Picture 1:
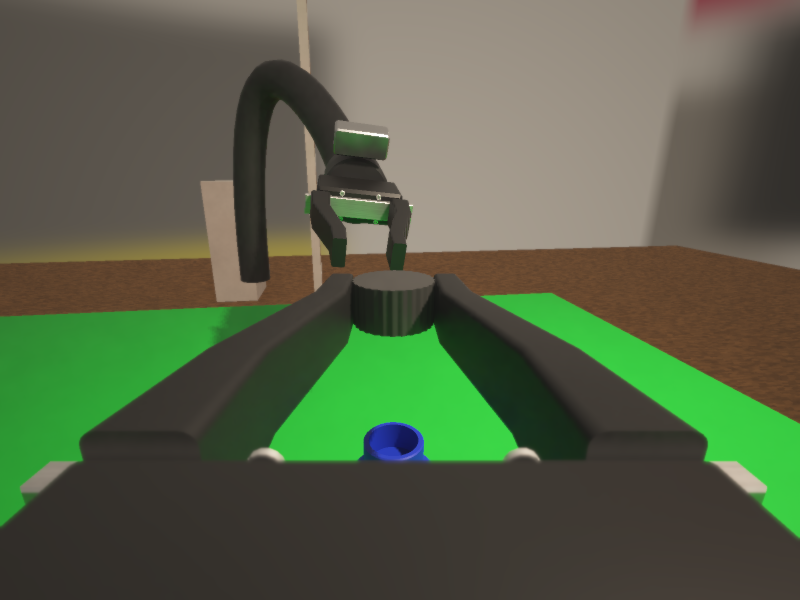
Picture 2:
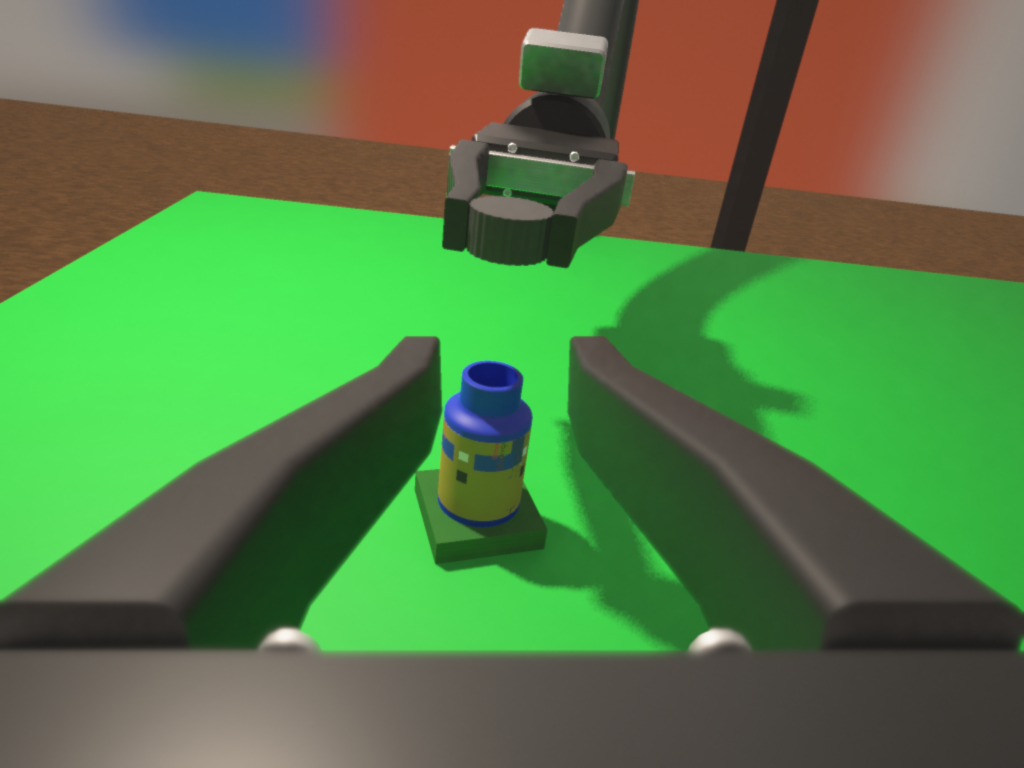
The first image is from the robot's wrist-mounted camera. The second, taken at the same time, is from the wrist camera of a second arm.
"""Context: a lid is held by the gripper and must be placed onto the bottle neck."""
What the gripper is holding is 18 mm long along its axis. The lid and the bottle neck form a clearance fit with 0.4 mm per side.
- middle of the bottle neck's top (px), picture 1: (393, 439)
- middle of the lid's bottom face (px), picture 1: (393, 321)
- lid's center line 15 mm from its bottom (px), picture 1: (393, 287)
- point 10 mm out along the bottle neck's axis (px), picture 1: (393, 420)
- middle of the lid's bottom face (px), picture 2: (506, 251)
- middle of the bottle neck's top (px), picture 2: (493, 374)
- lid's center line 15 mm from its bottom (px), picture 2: (511, 215)
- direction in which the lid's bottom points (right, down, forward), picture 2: [-0.11, 0.87, 0.48]
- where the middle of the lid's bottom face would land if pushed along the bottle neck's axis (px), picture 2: (492, 374)
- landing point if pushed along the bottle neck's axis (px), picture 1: (393, 439)
